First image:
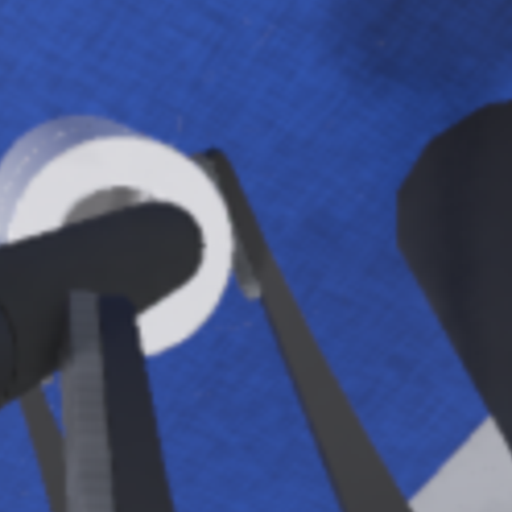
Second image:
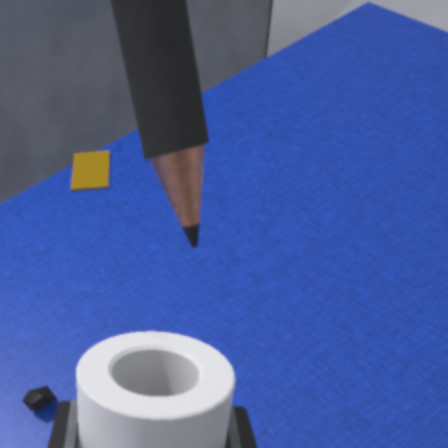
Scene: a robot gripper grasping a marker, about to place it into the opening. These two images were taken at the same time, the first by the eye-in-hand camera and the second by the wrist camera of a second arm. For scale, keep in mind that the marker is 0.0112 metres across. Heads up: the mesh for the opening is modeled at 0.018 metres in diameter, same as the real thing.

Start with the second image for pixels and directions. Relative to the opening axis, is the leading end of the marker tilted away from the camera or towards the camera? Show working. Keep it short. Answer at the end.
If it were straight, the marker would be seen about 70° from end-on
It's seen about 79° from end-on
Its tail end leans 79 - 70 = 9° away from the camera, so its leading end points towards the camera
=> Towards
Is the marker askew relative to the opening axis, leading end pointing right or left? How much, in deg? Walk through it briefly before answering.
Leading end at (194, 247)
30 mm back along its center line: (159, 61)
If it were straight, that would be at (213, 53)
The difference has a component of 53.4 px left
At about 6.48 px/mm, that's 53.4 / 6.48 = 8.2 mm
Its tail end leans asin(8.2 / 30) = 16° that way, so its leading end points right
=> Right, 16°
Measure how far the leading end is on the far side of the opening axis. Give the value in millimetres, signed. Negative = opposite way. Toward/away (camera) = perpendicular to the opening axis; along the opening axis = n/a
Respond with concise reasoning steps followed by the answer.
Leading end at (194, 247), opening at (155, 368)
Gap along the axis ≈ 24.8 mm
Pushed straight in, it lands at (183, 362)
Its miss has a component of 8.6 px away from the camera
Scale that way ≈ 2.59 px/mm
Offset = 8.6 / 2.59 = 3.3 mm
=> 3.3
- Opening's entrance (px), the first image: (120, 249)
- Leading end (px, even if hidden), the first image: (179, 236)
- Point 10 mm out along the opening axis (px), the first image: (129, 258)
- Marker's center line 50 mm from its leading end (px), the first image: (102, 272)
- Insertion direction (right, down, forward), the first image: [0.01, -0.11, 0.99]
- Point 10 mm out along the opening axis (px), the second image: (158, 325)
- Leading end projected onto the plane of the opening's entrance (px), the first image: (151, 215)
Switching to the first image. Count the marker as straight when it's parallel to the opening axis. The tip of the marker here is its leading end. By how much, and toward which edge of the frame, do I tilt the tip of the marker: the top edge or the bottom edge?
3° toward the top edge
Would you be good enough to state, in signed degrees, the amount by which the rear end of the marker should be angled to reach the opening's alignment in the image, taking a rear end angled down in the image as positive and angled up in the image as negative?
+3°
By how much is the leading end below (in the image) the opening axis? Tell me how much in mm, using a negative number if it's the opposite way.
-4.9
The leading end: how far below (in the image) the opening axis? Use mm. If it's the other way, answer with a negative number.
-4.9
